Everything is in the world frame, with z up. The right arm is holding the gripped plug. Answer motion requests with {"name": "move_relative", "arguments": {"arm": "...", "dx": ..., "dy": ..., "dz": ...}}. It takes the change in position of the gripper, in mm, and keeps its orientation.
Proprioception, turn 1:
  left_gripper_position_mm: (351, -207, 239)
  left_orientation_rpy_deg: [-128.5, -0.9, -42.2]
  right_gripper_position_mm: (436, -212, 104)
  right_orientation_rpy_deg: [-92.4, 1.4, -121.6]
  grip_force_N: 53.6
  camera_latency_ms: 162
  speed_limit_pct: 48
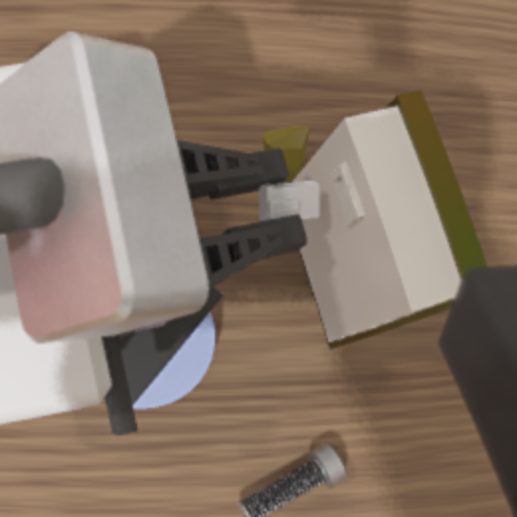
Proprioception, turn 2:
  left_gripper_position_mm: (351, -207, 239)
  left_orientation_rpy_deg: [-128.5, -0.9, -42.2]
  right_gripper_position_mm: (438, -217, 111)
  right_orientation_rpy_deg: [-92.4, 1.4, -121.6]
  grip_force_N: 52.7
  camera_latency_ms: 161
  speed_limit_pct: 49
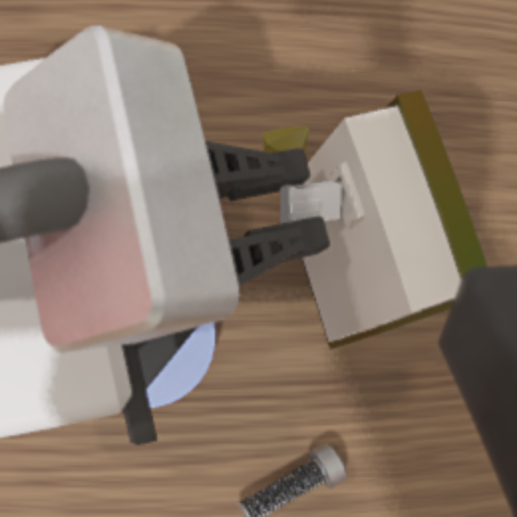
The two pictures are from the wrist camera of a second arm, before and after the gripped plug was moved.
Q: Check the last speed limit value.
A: 49%

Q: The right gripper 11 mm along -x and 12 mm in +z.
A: {"name": "move_relative", "arguments": {"arm": "right", "dx": -11, "dy": 0, "dz": 12}}

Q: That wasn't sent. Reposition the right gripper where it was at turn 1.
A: {"name": "move_relative", "arguments": {"arm": "right", "dx": -2, "dy": 5, "dz": -7}}
